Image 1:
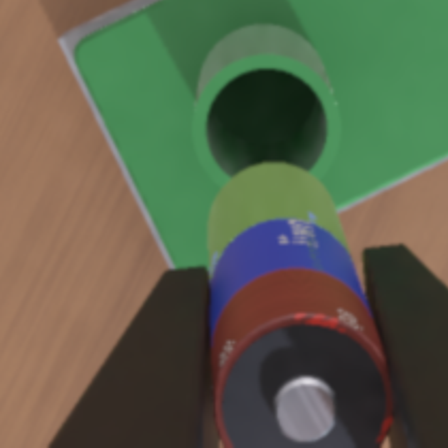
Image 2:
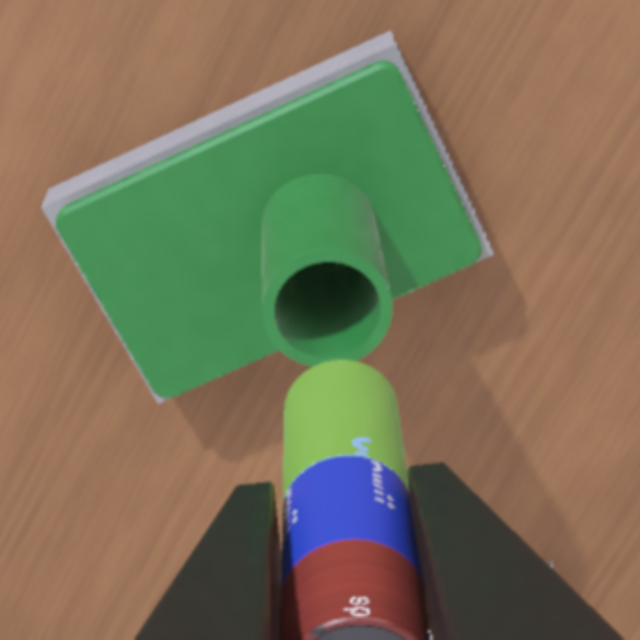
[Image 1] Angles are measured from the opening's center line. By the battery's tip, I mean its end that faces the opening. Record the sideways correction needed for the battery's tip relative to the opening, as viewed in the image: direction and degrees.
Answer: Right, 2°
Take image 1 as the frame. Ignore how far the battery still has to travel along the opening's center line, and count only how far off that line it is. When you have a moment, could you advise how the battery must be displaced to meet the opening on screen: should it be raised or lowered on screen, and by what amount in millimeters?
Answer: Raised, 4 mm
